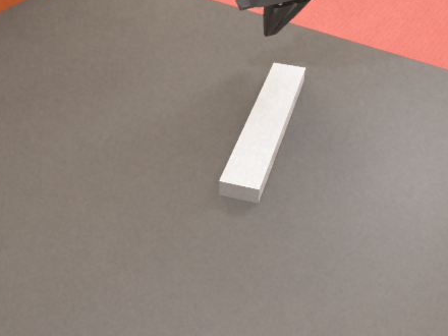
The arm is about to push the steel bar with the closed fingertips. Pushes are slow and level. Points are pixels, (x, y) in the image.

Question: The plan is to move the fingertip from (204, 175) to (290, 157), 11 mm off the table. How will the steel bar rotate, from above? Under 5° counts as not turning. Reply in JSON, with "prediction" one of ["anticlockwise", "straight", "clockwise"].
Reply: {"prediction": "anticlockwise"}
